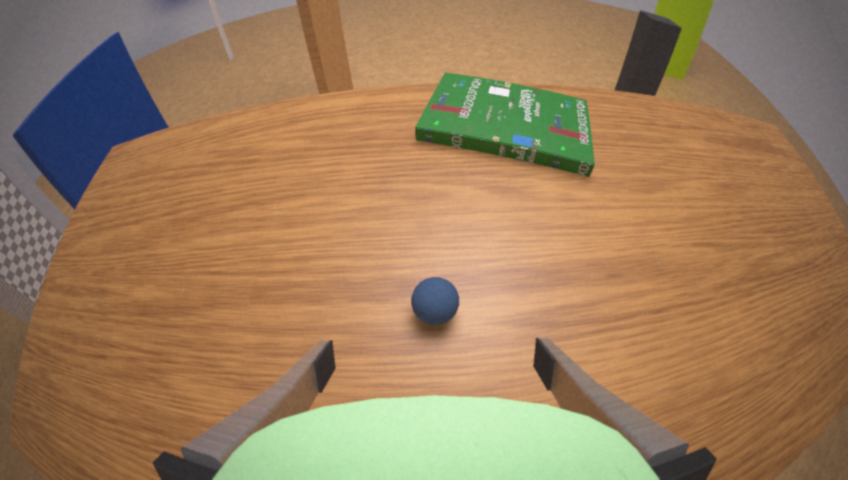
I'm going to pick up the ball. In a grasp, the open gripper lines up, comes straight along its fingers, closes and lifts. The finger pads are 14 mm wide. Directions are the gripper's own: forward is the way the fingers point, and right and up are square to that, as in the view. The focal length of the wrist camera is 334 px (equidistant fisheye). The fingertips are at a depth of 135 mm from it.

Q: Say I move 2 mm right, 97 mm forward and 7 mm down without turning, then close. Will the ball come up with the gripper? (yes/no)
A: yes

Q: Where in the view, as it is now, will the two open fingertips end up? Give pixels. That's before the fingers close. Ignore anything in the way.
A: (375, 303) and (497, 302)

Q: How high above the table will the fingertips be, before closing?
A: 20 mm
